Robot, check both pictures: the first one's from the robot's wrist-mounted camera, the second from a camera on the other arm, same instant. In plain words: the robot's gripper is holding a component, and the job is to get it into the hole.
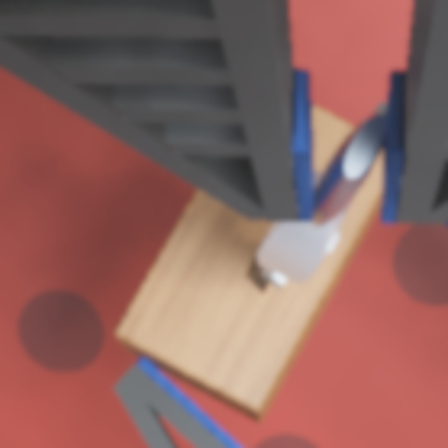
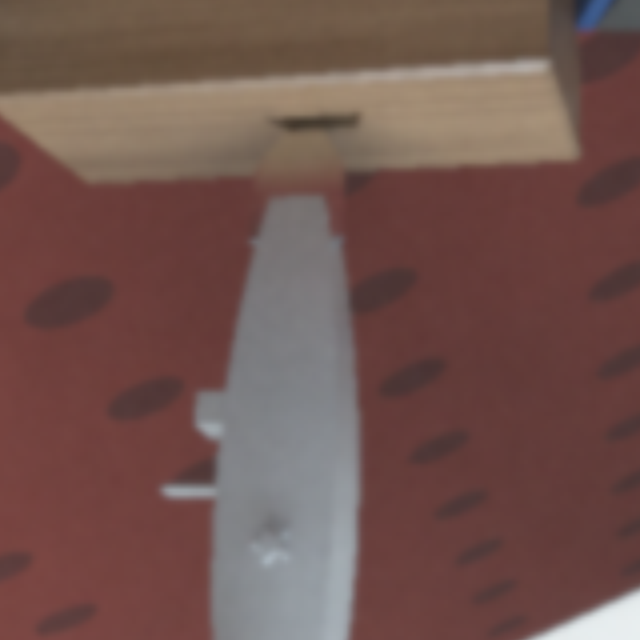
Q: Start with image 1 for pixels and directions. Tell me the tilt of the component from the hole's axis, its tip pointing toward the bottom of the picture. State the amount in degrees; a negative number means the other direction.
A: -3
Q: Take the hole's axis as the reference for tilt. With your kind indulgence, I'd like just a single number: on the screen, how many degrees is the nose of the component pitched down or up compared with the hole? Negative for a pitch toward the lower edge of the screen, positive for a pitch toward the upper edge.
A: +3°
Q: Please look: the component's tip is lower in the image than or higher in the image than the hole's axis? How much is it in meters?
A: lower, 0.0004 m
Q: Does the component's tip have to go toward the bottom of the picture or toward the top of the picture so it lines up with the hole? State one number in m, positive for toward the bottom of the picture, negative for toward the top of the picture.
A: -0.0004
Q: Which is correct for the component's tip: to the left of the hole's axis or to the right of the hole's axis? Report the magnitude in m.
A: right, 0.0016 m
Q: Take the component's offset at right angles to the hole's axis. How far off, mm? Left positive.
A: -1.6 mm
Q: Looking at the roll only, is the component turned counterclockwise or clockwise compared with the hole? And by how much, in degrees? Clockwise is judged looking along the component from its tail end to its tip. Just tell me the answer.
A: counterclockwise, 1 degree
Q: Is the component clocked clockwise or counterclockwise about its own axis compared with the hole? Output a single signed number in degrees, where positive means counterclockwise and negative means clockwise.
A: 1
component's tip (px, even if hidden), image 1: (277, 266)
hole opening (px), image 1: (265, 265)
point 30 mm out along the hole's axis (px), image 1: (263, 208)
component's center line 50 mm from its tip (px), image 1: (333, 189)
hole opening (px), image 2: (317, 122)
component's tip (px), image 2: (306, 134)
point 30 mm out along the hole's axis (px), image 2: (309, 557)
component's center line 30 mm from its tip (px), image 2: (283, 569)
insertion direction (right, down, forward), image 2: [0.03, -0.97, 0.24]
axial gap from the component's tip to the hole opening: 0.0014 m
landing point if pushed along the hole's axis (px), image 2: (306, 116)
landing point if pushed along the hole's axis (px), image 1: (277, 268)
